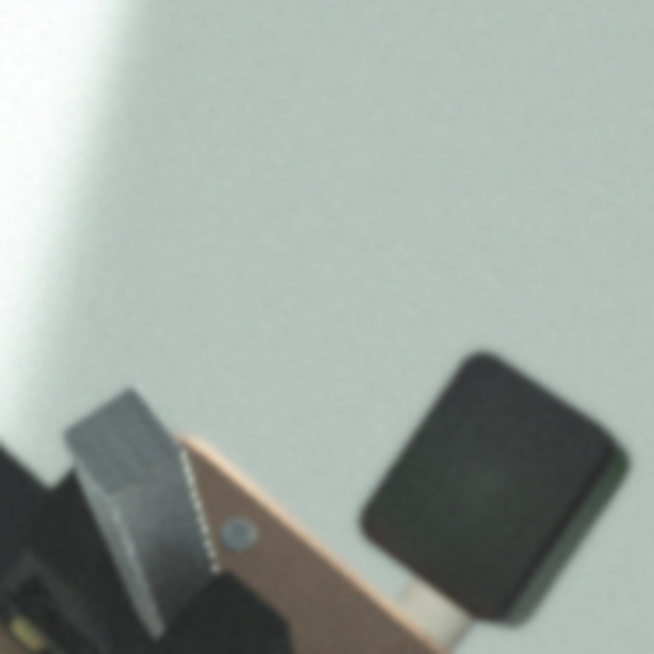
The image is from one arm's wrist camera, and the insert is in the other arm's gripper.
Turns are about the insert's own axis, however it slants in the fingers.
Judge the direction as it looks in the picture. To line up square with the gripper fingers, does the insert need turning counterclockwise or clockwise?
Counterclockwise
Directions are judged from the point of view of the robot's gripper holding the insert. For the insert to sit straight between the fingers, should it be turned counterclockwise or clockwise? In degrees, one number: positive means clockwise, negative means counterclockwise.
13
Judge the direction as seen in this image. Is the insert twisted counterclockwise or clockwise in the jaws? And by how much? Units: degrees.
13° clockwise
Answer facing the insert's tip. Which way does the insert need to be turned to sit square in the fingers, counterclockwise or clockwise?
Counterclockwise
